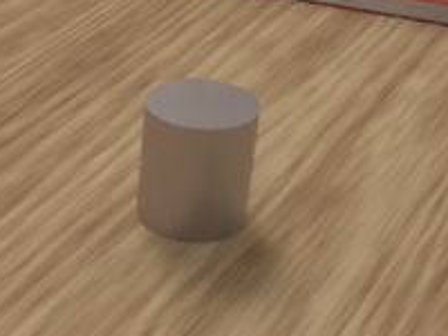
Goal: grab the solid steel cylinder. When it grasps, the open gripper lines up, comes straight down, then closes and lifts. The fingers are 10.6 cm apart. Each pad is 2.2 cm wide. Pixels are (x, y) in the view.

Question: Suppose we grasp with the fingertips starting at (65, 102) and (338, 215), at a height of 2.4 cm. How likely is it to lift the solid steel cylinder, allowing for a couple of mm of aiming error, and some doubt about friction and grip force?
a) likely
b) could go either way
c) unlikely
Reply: a
